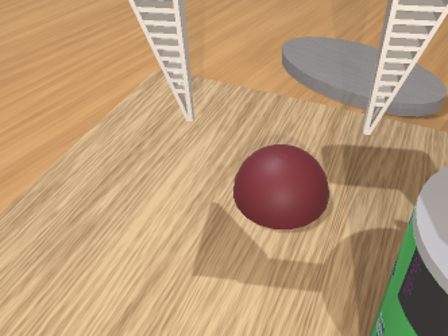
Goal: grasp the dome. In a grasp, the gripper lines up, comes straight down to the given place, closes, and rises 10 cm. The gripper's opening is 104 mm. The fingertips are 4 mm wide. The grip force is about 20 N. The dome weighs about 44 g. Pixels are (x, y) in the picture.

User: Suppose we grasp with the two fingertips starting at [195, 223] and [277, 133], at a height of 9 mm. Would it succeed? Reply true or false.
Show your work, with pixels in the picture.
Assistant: Way in: clear.
The fingers overlap it by 11 mm from their tips.
They only catch its edge, so the first finger pushes it aside.
Answer: false
